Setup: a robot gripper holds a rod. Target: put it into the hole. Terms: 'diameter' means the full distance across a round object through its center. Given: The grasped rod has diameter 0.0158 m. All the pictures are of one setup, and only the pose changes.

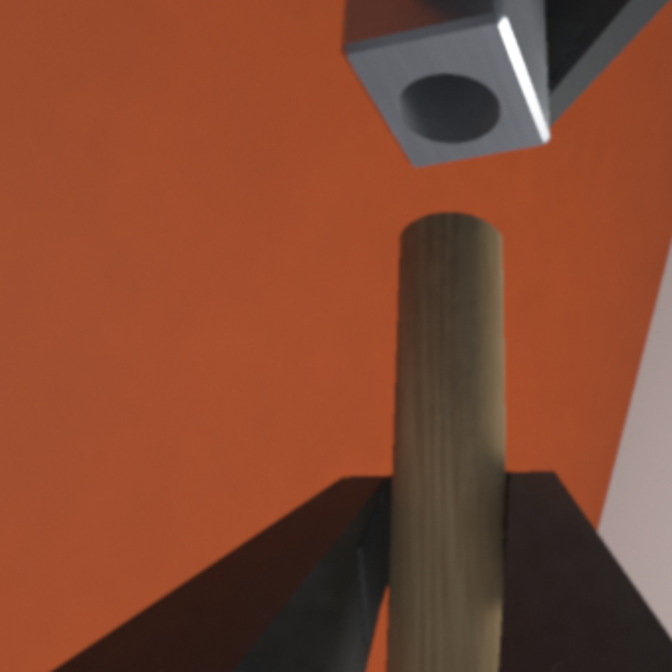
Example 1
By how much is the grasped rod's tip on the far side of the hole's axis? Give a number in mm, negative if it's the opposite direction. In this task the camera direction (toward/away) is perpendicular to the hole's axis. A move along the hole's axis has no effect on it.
-4.3

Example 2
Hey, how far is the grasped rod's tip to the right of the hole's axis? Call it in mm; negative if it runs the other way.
+0.6
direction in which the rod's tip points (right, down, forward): [-0.03, -0.93, 0.36]

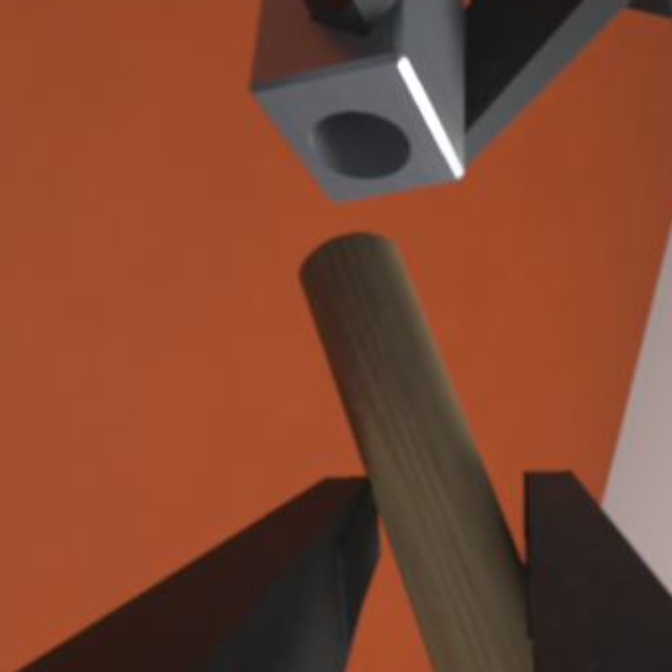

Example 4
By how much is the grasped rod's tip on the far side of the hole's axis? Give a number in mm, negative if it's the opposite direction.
-6.3

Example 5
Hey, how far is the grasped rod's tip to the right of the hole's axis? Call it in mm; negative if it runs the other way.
-0.7
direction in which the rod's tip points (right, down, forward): [-0.38, -0.84, 0.39]

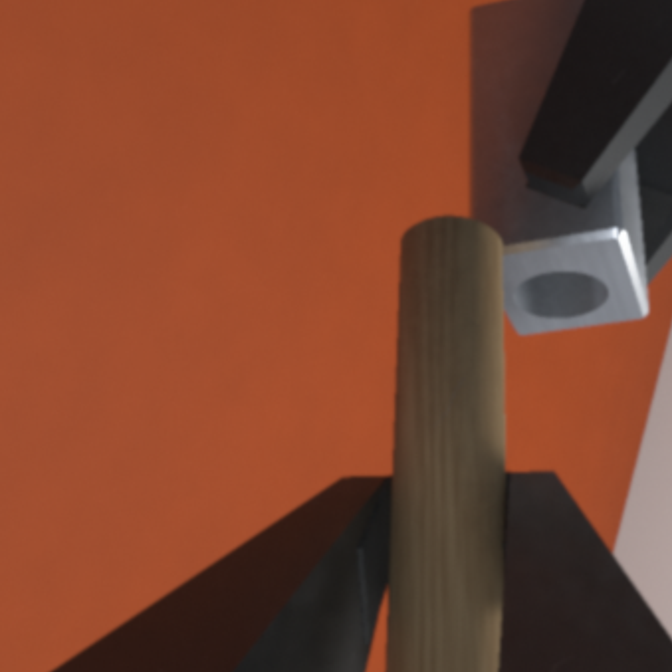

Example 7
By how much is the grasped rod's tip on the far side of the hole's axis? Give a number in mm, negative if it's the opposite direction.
-25.1

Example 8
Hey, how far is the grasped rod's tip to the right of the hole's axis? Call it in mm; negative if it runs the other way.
-18.3
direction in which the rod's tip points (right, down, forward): [-0.04, -0.92, 0.39]

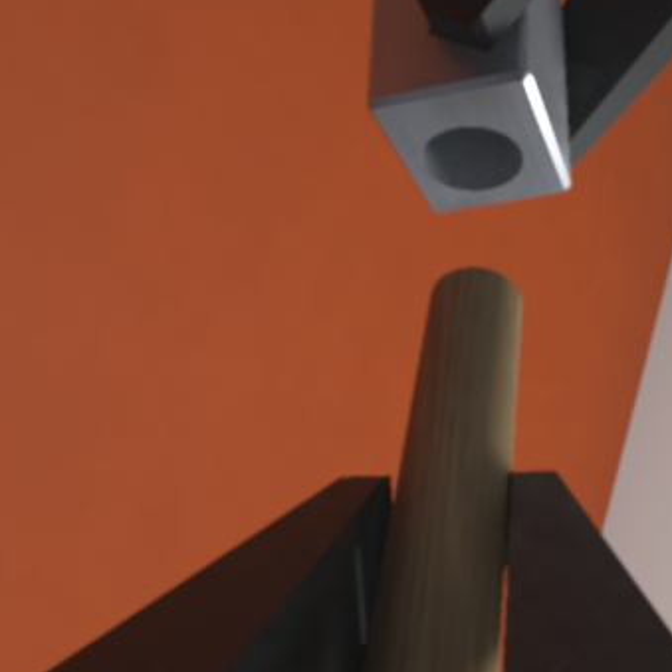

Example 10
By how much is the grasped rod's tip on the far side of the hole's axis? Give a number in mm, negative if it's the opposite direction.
+9.0

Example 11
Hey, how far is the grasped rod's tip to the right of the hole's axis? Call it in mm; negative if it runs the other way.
+0.7
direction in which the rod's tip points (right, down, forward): [0.02, -0.71, 0.71]

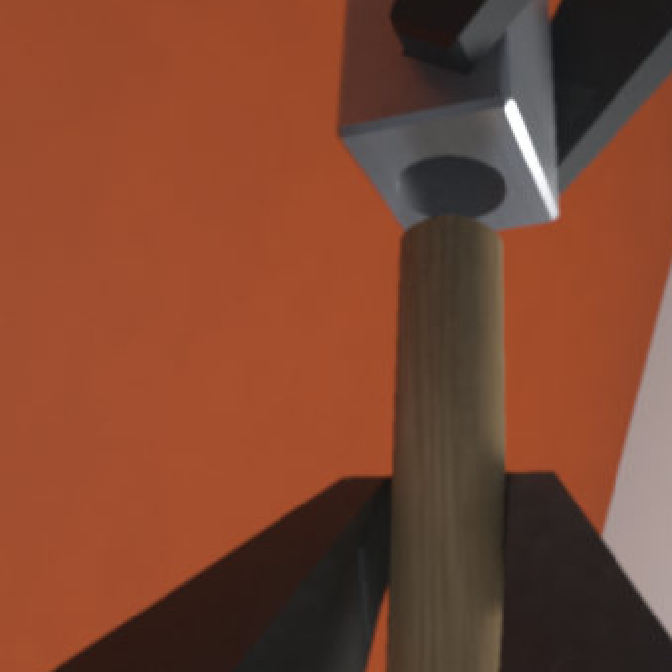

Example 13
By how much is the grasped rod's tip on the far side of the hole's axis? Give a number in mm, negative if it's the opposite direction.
0.0

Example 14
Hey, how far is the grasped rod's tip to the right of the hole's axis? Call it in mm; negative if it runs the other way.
0.0
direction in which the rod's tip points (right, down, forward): [-0.04, -0.92, 0.39]

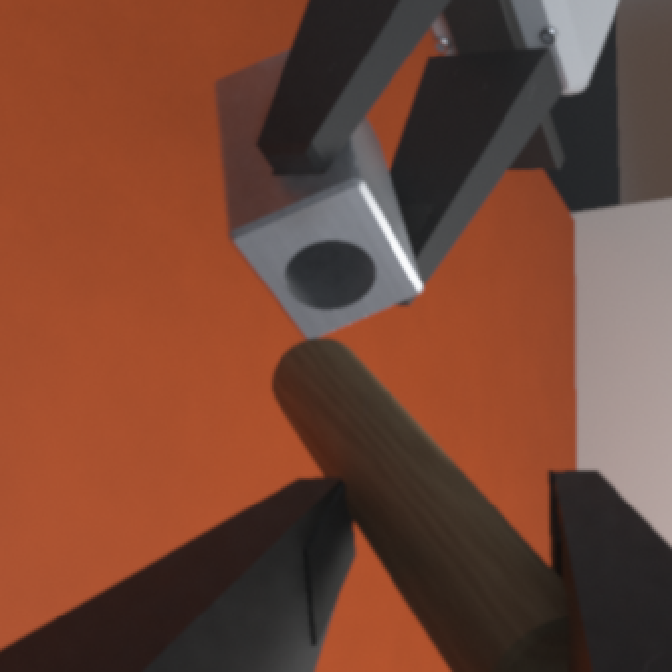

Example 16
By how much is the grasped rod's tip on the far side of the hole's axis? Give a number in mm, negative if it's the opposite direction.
-0.2

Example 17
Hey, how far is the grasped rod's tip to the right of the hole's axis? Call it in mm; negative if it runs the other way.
-6.0
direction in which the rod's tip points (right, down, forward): [-0.49, -0.39, 0.78]

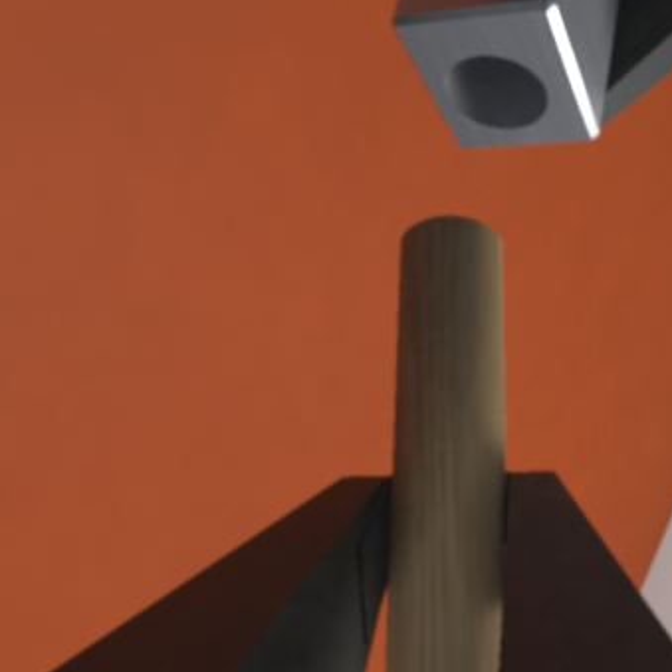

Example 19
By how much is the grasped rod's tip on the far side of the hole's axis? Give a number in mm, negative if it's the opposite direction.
+0.5

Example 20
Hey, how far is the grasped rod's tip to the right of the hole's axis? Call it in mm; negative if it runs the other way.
-2.2
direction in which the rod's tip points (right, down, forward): [-0.04, -0.92, 0.39]

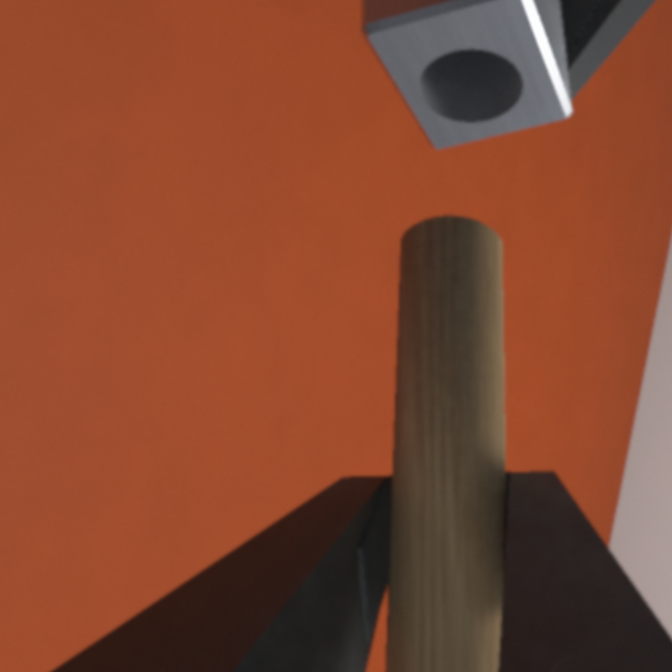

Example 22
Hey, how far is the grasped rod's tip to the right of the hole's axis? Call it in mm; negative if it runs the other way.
-4.5
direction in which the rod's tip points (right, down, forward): [-0.04, -0.92, 0.39]
